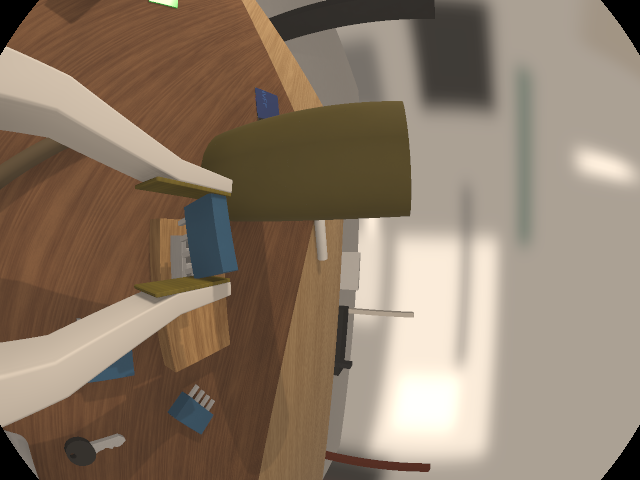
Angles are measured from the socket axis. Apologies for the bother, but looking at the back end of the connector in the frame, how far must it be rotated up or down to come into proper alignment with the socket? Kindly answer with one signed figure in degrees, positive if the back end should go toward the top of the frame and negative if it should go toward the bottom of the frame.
-14°

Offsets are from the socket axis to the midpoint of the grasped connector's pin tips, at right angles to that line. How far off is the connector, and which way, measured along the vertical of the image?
9.7 mm toward the top

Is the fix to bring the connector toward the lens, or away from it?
Away from the lens, 8.8 mm.

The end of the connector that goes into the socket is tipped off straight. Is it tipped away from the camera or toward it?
away

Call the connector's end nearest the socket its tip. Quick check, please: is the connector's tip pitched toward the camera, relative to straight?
No
